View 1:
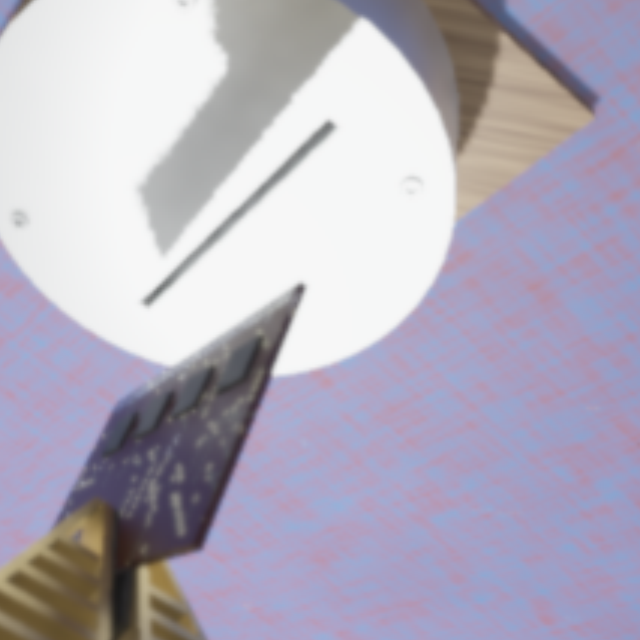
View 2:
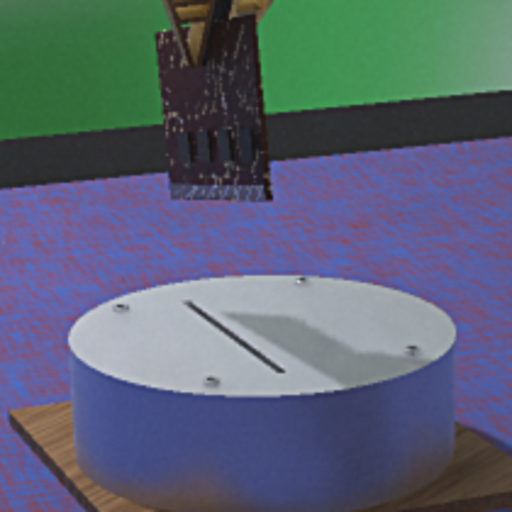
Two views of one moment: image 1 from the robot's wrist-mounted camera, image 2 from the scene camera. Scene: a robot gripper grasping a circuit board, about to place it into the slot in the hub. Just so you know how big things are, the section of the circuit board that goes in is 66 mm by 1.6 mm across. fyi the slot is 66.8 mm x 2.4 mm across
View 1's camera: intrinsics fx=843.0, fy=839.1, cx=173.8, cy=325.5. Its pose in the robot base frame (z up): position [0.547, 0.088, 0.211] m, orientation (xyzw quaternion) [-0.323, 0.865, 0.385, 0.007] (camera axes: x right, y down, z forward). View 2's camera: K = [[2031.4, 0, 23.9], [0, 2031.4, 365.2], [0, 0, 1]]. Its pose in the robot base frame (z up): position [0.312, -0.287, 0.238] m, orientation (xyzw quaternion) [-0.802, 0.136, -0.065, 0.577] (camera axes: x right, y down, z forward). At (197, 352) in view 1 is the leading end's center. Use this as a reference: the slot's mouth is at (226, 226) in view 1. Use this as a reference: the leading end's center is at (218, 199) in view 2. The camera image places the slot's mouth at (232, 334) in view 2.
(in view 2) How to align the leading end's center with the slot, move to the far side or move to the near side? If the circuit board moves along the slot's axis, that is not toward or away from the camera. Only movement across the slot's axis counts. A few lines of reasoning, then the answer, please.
View 2: leading end at (218, 199), slot at (232, 334)
View 1: leading end at (197, 352), slot at (226, 226)
Let g be the gap along the axis, d the offset away from view 2's camera, and s the offset to the right in view 2
s ≈ -2.9 mm
In view 2 it looks 35.1 mm out along the axis: 0.95 g + 0.31 d = 35.1
In view 1 it looks 3.1 mm across the axis (right is positive): -0.68 d - 0.73 s = 3.1
Solving: g = 37.4 mm, d = -1.4 mm
Final answer: far side
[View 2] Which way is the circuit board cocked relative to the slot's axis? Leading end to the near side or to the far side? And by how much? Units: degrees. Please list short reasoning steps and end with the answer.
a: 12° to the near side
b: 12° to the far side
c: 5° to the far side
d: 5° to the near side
If it were straight, the circuit board would be seen about 75° from end-on
It's seen about 87° from end-on
Its back end leans 87 - 75 = 12° to the far side, so its leading end points to the near side
Final answer: a
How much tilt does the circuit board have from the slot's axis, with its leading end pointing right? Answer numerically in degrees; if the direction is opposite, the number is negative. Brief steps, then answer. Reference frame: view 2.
Leading end at (218, 199)
30 mm back along its center line: (207, 84)
If it were straight, that would be at (216, 85)
The difference has a component of 8.5 px left
At about 3.91 px/mm, that's 8.5 / 3.91 = 2.2 mm
Its back end leans asin(2.2 / 30) = 4° that way, so its leading end points right
Final answer: 4
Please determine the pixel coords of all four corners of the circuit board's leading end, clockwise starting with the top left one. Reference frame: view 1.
(119, 399), (296, 282), (304, 288), (126, 403)
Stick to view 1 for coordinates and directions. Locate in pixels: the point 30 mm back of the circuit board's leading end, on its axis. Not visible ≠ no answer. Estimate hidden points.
(130, 492)
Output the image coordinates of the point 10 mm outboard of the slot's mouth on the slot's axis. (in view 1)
(216, 254)
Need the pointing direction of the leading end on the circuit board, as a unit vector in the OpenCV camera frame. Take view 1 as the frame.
[0.38, -0.75, 0.55]
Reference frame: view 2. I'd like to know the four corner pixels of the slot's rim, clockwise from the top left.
(183, 301), (191, 300), (287, 370), (278, 372)
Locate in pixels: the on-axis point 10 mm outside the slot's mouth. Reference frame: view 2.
(231, 298)
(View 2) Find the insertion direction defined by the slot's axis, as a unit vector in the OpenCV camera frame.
[0.05, 0.94, 0.32]
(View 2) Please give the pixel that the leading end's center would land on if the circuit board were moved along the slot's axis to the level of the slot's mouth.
(222, 336)
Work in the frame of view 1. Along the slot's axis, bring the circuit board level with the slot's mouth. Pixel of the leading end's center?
(239, 234)
